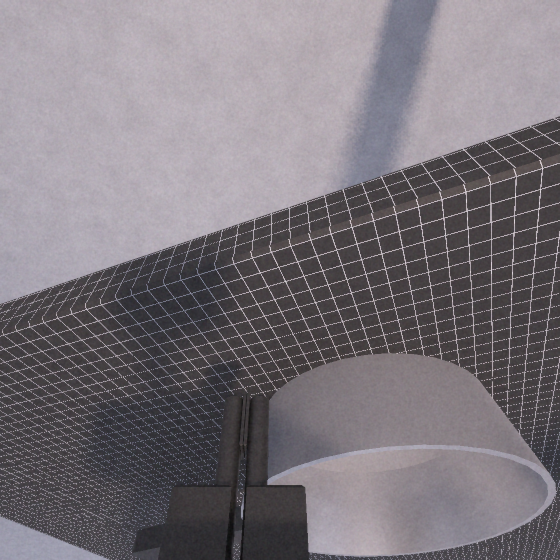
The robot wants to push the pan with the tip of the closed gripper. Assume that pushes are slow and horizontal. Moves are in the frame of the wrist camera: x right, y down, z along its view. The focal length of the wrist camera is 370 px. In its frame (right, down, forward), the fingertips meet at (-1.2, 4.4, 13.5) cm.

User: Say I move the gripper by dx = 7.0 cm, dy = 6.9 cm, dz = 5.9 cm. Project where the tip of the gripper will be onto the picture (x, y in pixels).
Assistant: (391, 495)

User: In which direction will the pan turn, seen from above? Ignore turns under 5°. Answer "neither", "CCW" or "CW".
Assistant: CW

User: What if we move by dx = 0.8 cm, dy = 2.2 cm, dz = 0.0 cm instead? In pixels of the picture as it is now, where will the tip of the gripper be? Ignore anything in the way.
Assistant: (268, 459)

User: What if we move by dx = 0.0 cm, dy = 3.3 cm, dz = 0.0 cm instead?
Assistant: (247, 490)

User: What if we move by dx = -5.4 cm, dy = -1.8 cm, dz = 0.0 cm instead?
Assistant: (100, 349)

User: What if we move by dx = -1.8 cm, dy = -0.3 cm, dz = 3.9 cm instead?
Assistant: (216, 366)

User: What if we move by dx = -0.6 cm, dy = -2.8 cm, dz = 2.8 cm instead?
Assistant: (239, 316)

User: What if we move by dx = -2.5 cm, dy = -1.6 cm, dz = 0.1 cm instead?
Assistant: (179, 355)

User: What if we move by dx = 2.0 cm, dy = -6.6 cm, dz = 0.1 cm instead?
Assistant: (303, 220)
